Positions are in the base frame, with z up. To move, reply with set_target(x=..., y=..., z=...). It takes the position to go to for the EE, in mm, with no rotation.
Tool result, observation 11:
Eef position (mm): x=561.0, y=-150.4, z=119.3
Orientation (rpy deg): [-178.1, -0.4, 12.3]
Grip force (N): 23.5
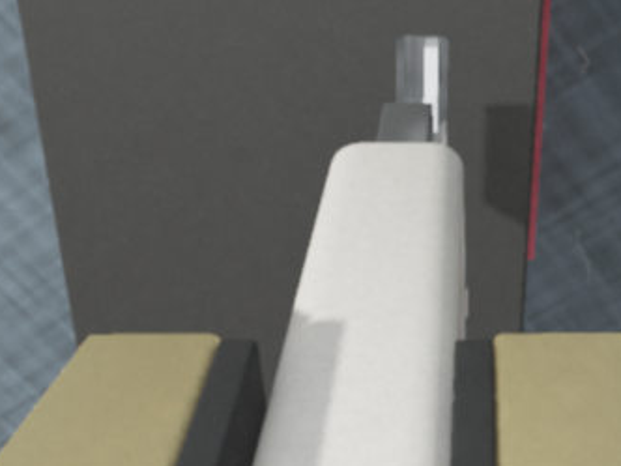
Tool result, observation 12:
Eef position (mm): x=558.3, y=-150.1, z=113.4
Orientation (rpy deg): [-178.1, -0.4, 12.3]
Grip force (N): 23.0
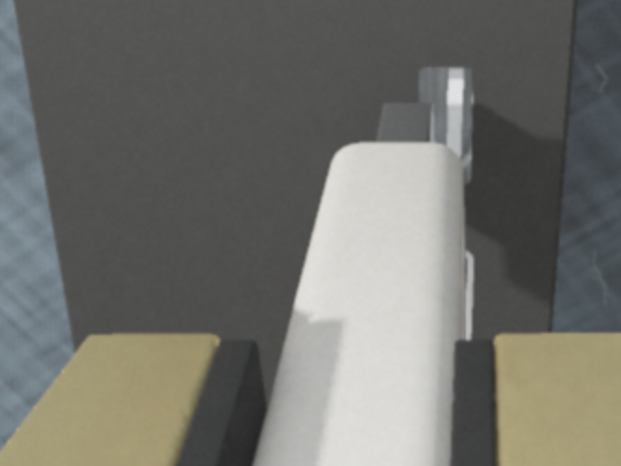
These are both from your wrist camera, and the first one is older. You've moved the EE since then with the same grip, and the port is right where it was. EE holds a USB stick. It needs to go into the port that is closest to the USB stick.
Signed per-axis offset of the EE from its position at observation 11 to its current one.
x=-2.7, y=0.3, z=-5.9
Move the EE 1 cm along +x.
set_target(x=568.3, y=-150.1, z=113.4)
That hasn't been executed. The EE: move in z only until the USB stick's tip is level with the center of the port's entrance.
set_target(x=558.3, y=-150.1, z=108.3)
